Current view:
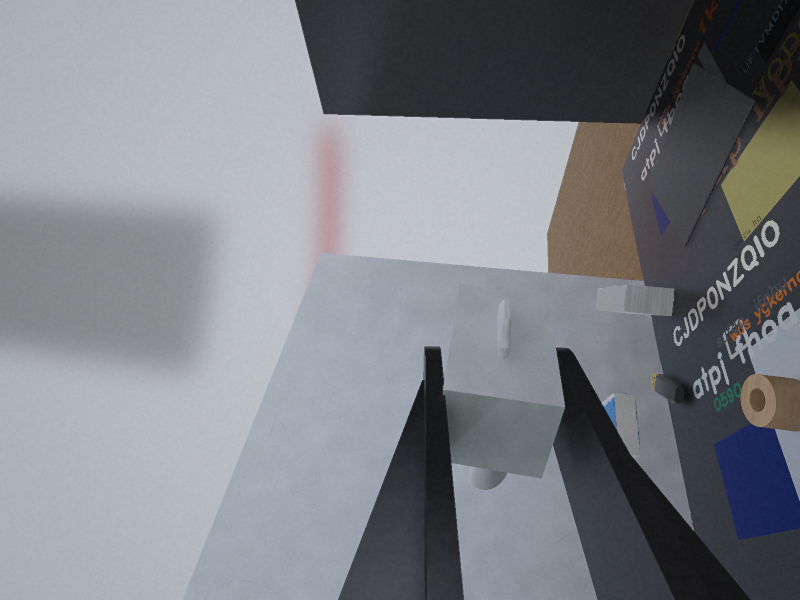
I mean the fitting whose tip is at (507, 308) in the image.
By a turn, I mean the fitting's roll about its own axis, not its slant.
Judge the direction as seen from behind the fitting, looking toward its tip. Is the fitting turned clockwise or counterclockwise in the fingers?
counterclockwise
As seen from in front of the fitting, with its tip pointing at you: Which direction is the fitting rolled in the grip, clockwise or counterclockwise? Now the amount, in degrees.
clockwise, 10°
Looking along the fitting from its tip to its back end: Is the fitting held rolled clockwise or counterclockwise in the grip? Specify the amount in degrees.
clockwise, 10°
